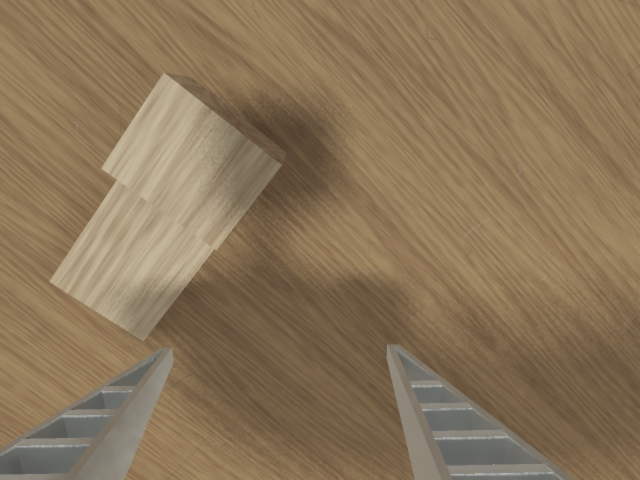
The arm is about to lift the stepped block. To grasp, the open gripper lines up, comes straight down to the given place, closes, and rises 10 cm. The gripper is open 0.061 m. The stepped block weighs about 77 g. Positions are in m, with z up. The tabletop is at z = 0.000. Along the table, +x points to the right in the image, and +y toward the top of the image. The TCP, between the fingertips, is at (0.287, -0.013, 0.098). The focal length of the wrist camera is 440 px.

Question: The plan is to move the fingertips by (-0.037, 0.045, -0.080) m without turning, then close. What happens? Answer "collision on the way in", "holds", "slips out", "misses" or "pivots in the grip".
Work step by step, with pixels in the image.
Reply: Open fingertips: (131, 158) and (274, 157)
Their height above the table: 0.017 m
Way in: a finger hits the stepped block at (279, 168).
Answer: collision on the way in

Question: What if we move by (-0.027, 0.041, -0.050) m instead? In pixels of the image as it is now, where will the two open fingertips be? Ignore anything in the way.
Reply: (126, 180) and (295, 178)

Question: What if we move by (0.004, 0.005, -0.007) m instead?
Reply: (192, 326) and (397, 323)

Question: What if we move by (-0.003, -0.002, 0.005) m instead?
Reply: (158, 370) and (379, 366)
